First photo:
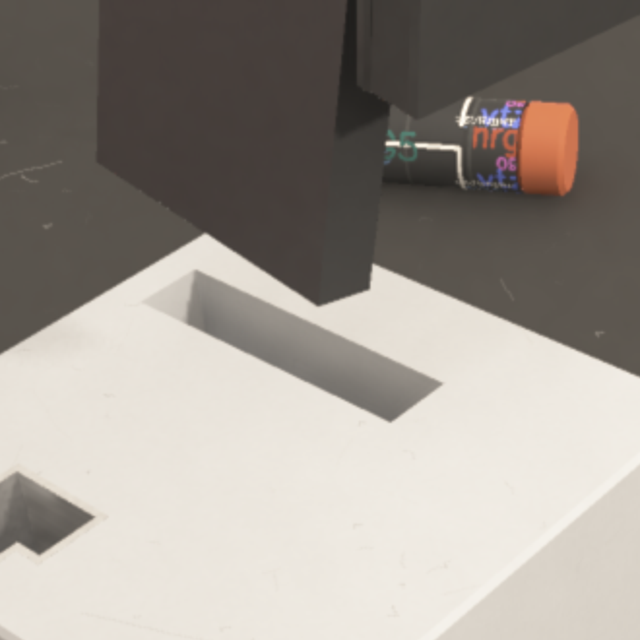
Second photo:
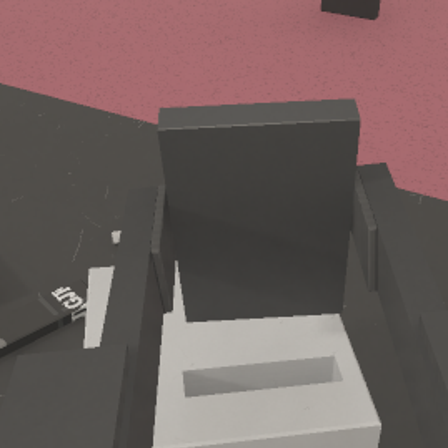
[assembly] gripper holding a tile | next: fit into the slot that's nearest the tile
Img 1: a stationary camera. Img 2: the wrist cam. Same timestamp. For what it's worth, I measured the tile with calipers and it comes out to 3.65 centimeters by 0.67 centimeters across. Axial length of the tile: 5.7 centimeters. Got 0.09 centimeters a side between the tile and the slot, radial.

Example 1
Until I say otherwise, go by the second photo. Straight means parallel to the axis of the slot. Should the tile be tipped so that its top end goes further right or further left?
right
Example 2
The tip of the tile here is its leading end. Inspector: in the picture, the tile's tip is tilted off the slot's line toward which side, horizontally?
Right
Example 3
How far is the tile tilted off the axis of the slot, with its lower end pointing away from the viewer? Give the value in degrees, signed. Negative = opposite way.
11
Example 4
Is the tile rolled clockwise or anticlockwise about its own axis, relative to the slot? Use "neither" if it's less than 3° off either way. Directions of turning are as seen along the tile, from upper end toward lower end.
clockwise
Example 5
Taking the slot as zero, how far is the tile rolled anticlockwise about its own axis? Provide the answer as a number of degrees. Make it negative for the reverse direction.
-6
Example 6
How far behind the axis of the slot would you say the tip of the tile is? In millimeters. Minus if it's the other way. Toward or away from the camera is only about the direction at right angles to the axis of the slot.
5.4
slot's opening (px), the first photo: (286, 341)
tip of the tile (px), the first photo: (227, 224)
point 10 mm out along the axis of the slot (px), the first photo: (276, 263)
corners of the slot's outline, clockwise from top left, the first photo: (140, 301), (194, 268), (444, 383), (390, 423)
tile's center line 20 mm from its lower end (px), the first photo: (238, 38)
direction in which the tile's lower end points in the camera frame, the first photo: [-0.13, 0.83, 0.55]
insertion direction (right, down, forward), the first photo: [0.04, 0.78, 0.62]
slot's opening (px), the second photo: (262, 375)
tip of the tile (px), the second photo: (263, 307)
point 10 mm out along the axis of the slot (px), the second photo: (263, 345)
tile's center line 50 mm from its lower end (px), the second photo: (259, 142)
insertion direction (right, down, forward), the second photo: [-0.03, 0.85, 0.53]
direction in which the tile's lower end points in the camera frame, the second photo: [0.02, 0.73, 0.68]
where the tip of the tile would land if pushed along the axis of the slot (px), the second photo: (261, 359)
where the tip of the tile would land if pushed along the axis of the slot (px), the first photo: (248, 362)
